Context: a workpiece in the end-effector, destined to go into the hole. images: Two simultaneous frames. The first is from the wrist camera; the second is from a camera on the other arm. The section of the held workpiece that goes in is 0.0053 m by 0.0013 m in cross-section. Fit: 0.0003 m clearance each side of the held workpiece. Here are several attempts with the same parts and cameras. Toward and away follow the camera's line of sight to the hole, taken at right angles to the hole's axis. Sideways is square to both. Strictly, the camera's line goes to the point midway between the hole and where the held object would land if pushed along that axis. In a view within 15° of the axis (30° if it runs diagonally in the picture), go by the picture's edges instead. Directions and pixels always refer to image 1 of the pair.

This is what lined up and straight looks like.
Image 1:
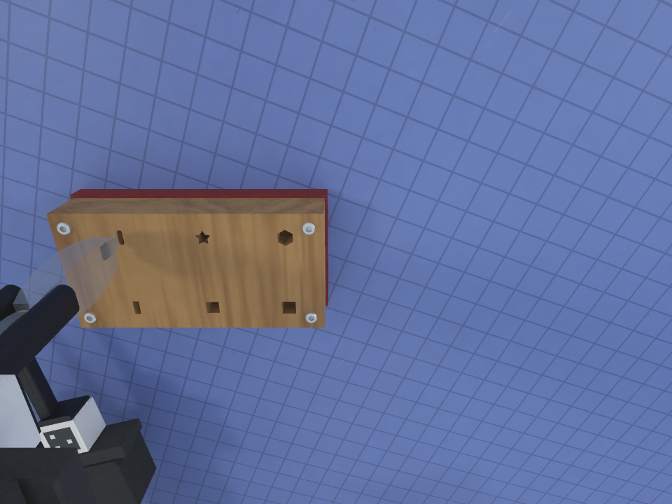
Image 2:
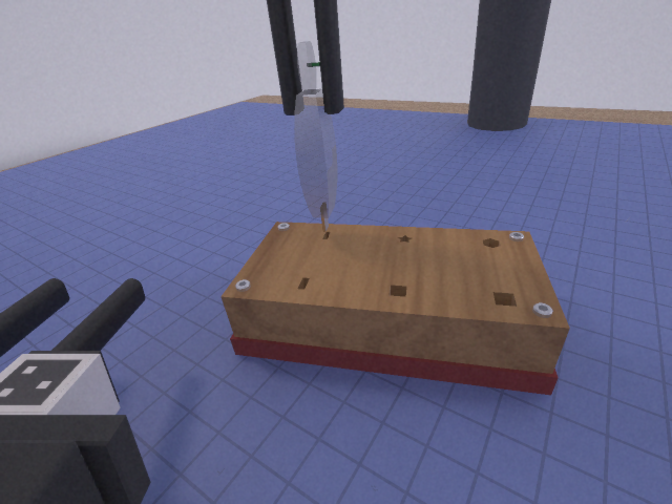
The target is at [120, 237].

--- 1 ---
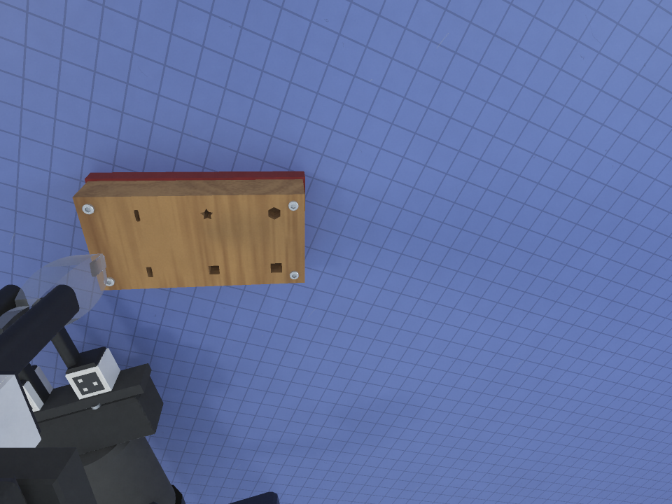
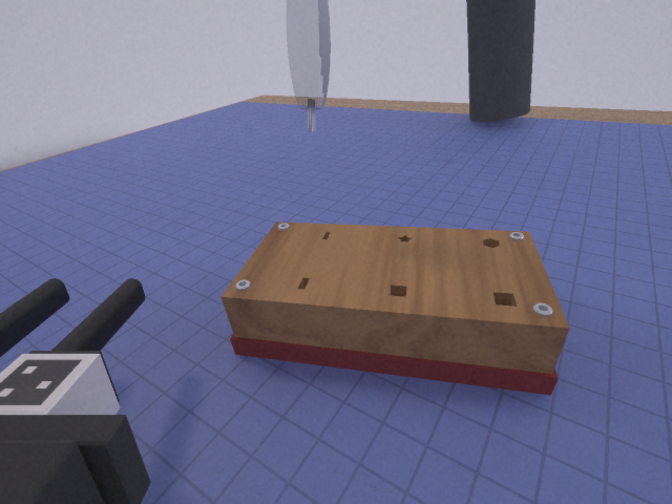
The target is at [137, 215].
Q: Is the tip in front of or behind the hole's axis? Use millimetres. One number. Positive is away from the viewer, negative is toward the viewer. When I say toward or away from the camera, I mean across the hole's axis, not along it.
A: 0
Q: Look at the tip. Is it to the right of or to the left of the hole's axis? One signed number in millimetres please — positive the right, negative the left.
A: -2
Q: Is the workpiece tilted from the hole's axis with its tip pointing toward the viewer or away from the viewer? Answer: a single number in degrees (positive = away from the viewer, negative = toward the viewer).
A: 14

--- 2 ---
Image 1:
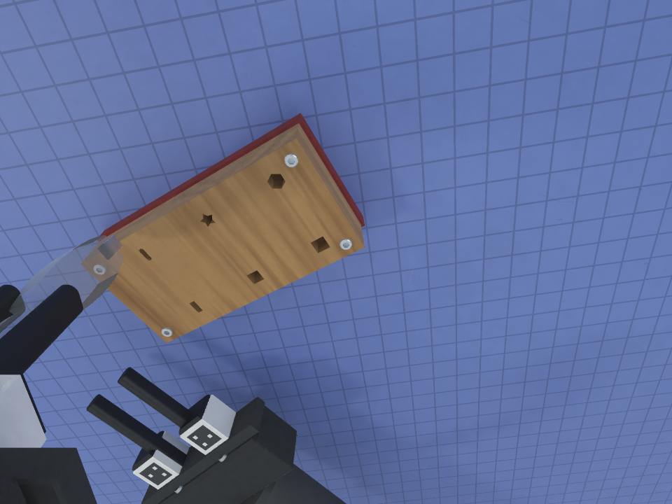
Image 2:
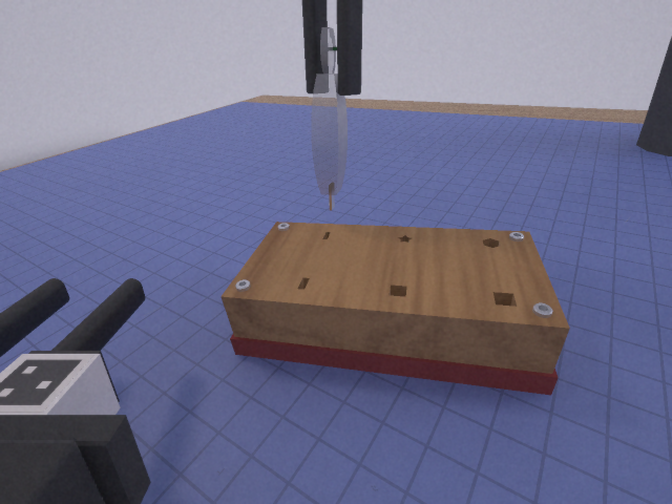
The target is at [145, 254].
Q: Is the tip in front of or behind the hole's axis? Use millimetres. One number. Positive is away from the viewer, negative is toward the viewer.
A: -4
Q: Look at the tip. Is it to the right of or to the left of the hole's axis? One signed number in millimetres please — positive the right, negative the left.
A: -11
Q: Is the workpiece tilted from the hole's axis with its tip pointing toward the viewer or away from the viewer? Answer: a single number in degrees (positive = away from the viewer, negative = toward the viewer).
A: 5
